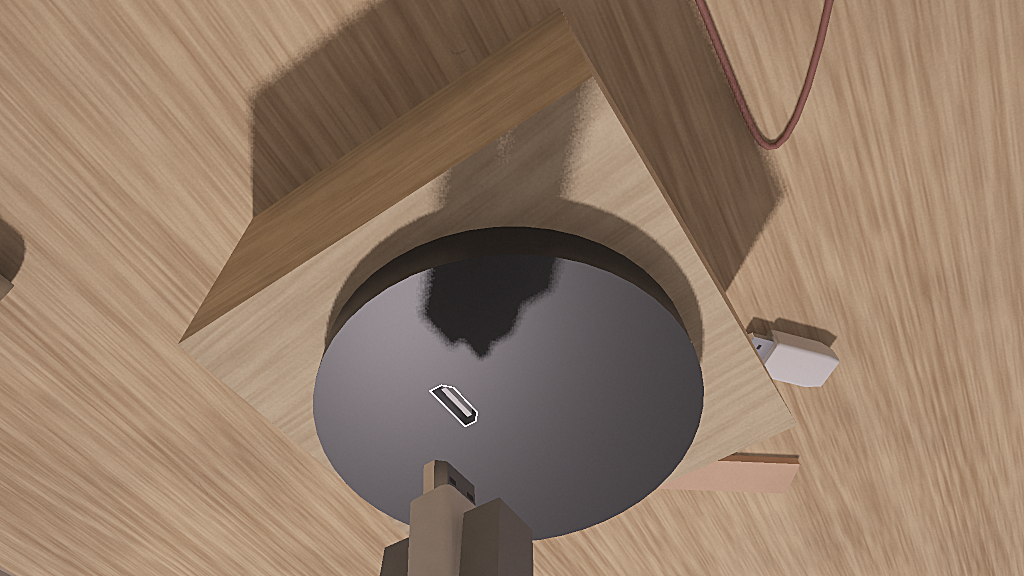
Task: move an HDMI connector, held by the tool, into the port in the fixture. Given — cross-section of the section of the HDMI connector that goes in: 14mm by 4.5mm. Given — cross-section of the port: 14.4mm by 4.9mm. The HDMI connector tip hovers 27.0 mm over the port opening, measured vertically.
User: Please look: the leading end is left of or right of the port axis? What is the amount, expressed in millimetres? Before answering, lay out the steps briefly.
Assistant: Leading end at (452, 477), port at (456, 404)
Gap along the axis ≈ 27.0 mm
Pushed straight in, it lands at (455, 391)
Its miss has a component of 1.5 px left
Scale that way ≈ 4.05 px/mm
Offset = 1.5 / 4.05 = 0.4 mm
Answer: Left, 0.4 mm
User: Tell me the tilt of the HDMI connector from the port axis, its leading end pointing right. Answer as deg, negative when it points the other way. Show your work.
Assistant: Leading end at (452, 477)
20 mm back along its center line: (454, 560)
If it were straight, that would be at (449, 560)
The difference has a component of 5.2 px right
At about 5.33 px/mm, that's 5.2 / 5.33 = 1.0 mm
Its tail end leans asin(1.0 / 20) = 3° that way, so its leading end points left
Answer: -3
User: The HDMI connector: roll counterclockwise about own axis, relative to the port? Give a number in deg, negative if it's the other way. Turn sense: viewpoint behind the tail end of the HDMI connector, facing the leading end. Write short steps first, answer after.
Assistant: Across its leading end, its midline runs from (443, 482) to (461, 473)
Matched to the port, that would run from (443, 482) to (461, 473)
So it's rolled about 0°
Answer: 0
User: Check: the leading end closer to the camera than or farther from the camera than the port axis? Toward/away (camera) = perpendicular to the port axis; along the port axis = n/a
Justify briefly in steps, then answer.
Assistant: Leading end at (452, 477), port at (456, 404)
Gap along the axis ≈ 27.0 mm
Pushed straight in, it lands at (455, 391)
Its miss has a component of 12.7 px closer to the camera
Scale that way ≈ 3.01 px/mm
Offset = 12.7 / 3.01 = 4.2 mm
Answer: Closer
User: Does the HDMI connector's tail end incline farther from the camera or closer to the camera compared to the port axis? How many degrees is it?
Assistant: 0°
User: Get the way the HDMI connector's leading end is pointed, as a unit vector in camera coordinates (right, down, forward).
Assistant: [-0.09, -0.55, 0.83]
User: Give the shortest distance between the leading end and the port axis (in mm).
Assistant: 4.2 mm
